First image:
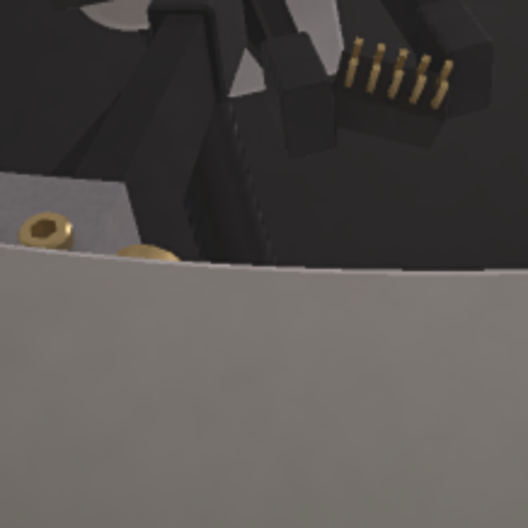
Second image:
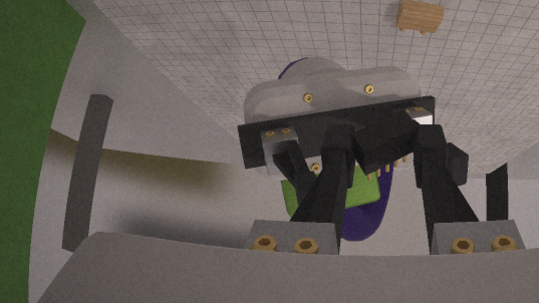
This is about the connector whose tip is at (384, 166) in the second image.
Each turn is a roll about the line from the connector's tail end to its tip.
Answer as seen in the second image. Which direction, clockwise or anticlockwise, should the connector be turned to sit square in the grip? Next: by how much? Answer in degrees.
30° clockwise
